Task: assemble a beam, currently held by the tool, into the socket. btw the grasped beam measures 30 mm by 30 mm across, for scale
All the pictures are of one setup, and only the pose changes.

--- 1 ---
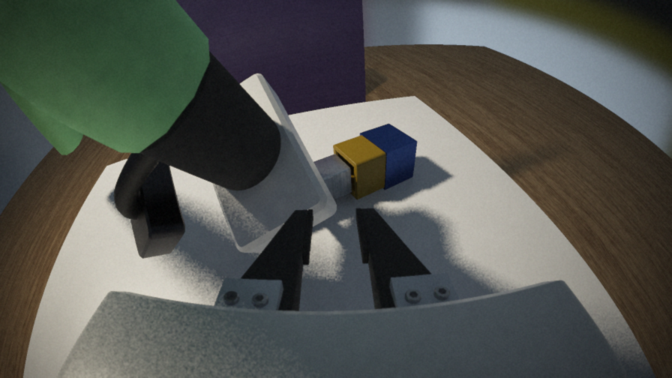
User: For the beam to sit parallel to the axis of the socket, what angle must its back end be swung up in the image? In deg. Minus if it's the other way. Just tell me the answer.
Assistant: -0.4
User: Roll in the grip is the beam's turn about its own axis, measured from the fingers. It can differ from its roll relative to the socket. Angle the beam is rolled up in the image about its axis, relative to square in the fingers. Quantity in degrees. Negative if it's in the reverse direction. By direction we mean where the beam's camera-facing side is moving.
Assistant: 28.8
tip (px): (343, 173)
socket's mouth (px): (345, 172)

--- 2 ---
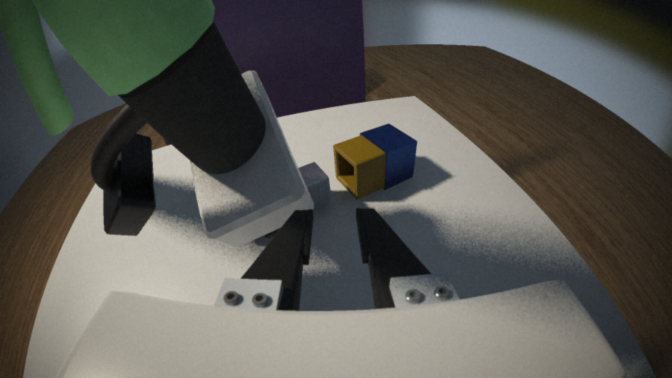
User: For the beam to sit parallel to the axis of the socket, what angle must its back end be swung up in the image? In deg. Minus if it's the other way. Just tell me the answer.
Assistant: 0.4
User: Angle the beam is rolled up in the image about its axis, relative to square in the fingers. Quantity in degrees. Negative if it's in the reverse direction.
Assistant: 24.6
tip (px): (322, 181)
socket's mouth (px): (345, 172)

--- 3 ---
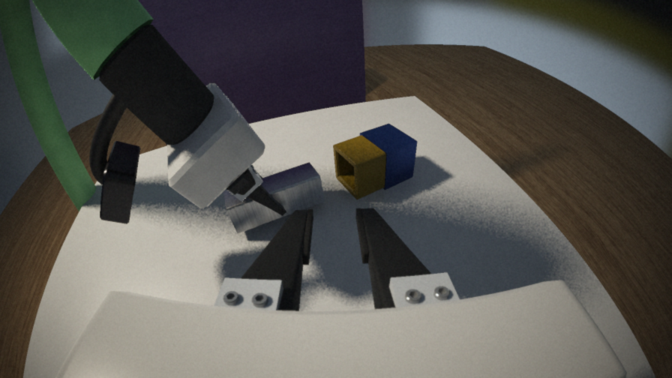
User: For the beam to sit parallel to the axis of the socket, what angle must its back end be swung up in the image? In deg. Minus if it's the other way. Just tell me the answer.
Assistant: -2.6
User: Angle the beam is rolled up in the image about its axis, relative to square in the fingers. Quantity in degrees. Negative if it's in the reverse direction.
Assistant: 5.1
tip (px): (316, 181)
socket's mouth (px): (345, 172)

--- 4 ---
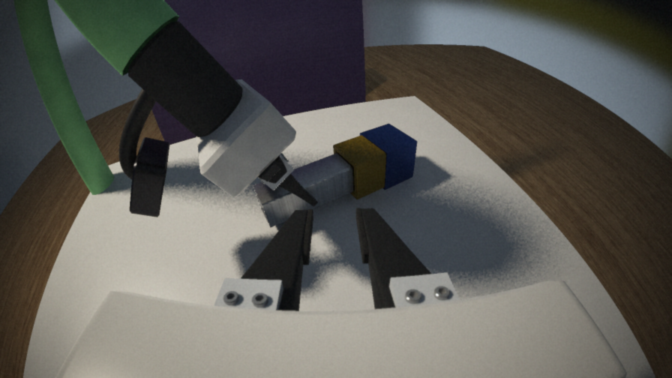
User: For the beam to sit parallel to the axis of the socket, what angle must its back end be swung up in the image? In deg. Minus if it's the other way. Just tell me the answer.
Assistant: 0.2
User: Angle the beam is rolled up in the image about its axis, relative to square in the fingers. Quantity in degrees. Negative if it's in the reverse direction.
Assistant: -3.9
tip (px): (344, 172)
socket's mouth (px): (345, 172)

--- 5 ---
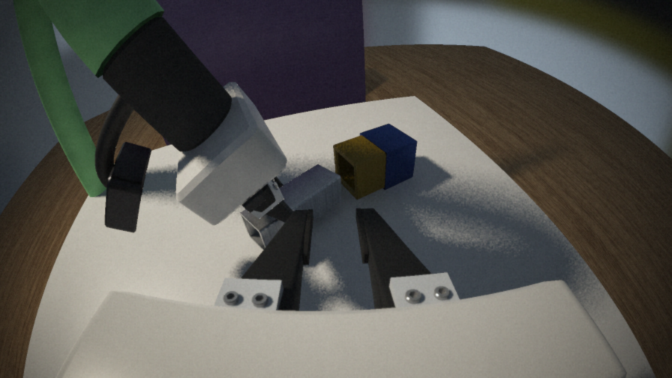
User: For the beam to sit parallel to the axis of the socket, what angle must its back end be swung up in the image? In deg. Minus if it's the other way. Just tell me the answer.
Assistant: 10.0
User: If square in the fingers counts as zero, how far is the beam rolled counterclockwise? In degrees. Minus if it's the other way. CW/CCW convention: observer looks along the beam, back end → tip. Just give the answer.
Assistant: 0.5
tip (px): (329, 182)
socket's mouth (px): (345, 172)

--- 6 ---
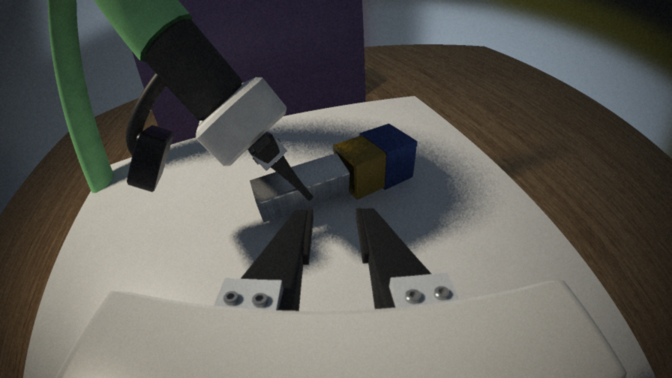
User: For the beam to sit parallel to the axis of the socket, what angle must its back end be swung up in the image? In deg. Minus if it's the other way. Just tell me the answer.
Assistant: -3.9
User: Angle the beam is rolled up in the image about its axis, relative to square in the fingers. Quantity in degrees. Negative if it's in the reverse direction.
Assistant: -25.5
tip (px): (342, 173)
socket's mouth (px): (345, 172)

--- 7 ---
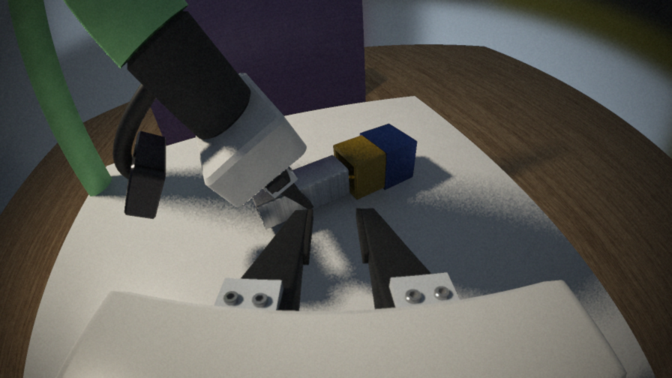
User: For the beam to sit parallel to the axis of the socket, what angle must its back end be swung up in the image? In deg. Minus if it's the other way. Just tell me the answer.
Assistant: 0.1
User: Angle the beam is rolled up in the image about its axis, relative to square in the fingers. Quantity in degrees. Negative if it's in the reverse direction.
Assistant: 4.0
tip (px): (340, 174)
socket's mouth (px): (345, 172)

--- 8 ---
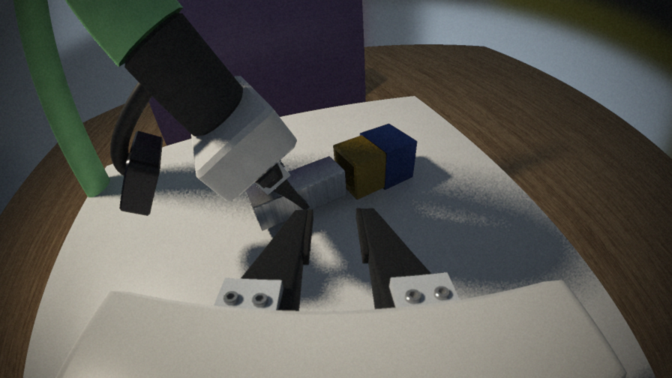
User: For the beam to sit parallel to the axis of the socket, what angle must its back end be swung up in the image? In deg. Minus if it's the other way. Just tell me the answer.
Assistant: 0.0
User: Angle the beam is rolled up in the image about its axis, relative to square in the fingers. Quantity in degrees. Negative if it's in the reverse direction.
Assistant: 0.0
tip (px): (337, 175)
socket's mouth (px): (345, 172)
